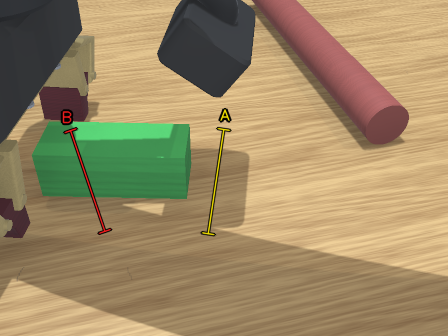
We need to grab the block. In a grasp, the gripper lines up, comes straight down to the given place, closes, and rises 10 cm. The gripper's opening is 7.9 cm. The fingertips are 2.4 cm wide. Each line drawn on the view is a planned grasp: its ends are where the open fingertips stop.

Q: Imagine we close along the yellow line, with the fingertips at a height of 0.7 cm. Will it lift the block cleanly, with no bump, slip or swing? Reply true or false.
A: false
